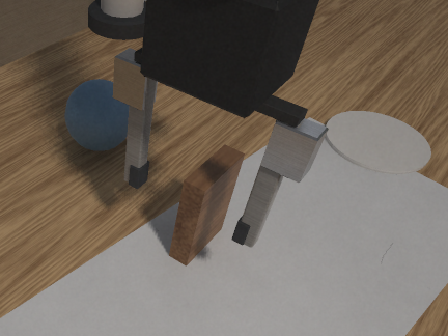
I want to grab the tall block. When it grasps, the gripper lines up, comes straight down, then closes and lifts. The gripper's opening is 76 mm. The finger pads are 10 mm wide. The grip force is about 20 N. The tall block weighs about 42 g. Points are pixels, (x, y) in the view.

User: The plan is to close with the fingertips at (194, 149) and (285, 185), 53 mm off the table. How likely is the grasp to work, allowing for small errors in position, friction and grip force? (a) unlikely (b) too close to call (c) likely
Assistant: a
